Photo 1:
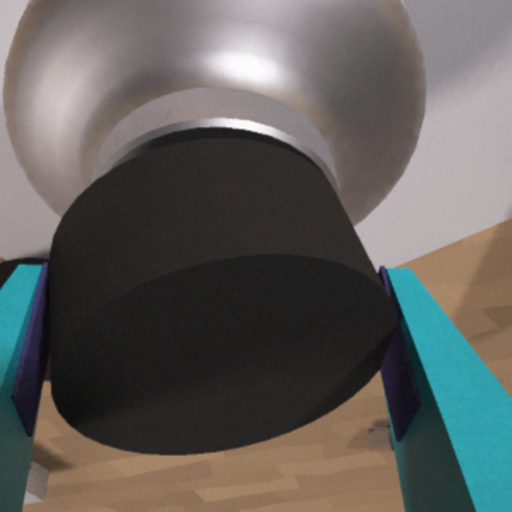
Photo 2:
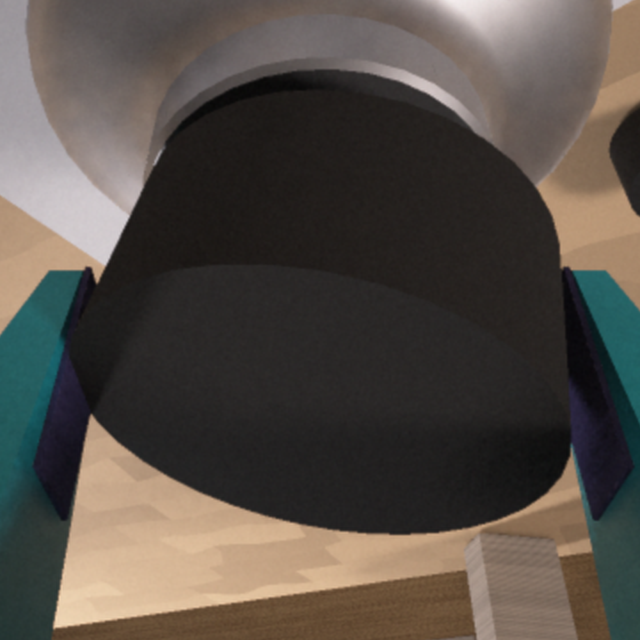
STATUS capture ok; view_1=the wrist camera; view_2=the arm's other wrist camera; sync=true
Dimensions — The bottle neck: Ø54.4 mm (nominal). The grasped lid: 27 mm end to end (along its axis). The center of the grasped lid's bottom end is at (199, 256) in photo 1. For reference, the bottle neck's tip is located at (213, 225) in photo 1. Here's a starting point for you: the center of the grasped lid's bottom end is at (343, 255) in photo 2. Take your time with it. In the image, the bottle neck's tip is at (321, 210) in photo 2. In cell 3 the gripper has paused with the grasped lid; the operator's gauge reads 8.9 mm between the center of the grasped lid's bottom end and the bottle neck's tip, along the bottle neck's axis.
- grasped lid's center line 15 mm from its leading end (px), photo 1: (214, 315)
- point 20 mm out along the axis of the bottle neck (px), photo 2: (323, 317)
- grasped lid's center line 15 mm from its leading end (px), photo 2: (325, 341)
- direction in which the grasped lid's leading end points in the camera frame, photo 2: [0.19, -0.70, 0.69]
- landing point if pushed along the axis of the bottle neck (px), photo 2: (340, 211)
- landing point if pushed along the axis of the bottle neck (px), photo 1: (199, 225)
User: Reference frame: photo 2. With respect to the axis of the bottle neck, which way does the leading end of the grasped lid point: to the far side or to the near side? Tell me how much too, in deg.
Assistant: 0 degrees
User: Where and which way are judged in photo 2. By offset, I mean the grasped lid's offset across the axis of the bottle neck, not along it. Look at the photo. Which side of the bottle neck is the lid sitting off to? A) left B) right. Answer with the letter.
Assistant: B
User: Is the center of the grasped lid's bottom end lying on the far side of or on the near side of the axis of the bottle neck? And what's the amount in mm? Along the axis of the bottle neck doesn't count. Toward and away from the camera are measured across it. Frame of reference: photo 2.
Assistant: 0.3 mm to the far side
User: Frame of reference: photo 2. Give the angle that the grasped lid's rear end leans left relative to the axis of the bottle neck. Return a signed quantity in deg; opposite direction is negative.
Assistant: 11
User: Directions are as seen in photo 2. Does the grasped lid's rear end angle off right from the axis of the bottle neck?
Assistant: no
